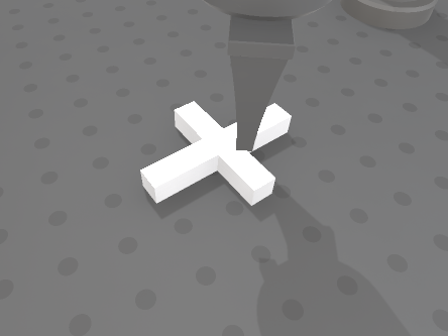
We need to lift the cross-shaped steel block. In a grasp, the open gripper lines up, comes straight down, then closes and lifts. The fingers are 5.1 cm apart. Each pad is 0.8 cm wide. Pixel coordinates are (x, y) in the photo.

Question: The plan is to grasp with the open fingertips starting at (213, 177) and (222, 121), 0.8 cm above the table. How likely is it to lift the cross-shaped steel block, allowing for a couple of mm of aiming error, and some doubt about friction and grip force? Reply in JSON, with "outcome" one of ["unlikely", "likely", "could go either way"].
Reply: {"outcome": "likely"}
